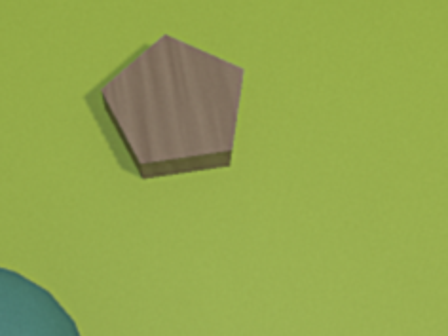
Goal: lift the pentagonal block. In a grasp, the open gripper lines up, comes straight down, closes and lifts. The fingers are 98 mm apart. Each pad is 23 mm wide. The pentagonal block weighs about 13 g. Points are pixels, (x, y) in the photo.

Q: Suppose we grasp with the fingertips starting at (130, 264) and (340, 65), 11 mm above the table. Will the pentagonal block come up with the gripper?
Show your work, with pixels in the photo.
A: Way in: clear.
The fingers overlap it by 3 mm from their tips.
They meet a corner or a slope.
That's too steep for friction to hold.
Answer: No
